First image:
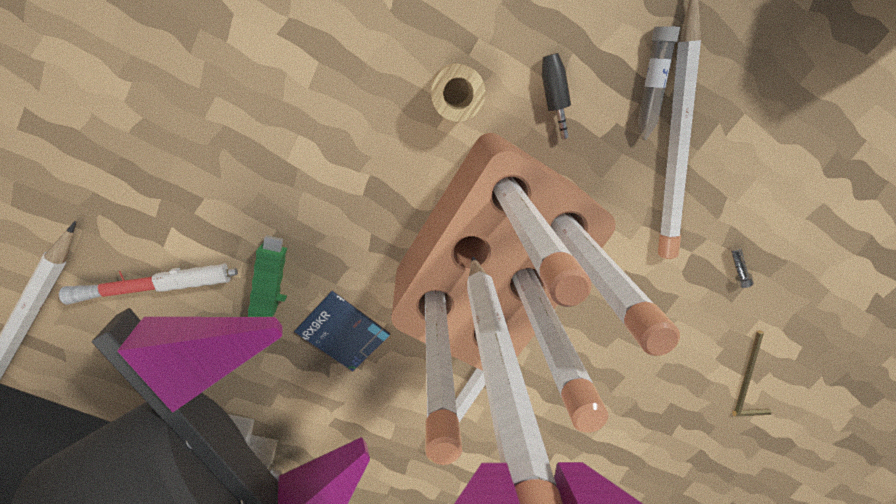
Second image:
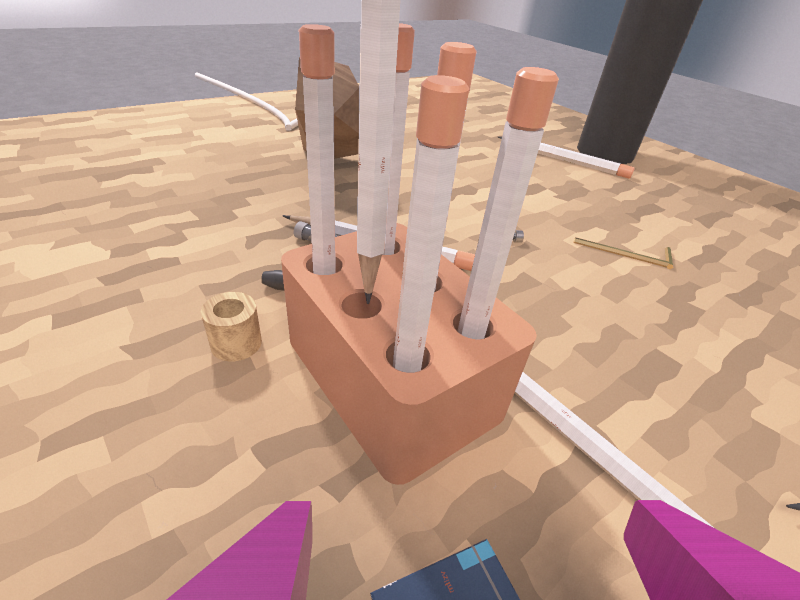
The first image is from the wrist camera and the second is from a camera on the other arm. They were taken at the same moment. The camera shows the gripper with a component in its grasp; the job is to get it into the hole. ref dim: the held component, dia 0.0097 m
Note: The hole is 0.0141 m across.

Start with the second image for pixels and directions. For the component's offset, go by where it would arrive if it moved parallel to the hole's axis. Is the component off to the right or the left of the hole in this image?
The right
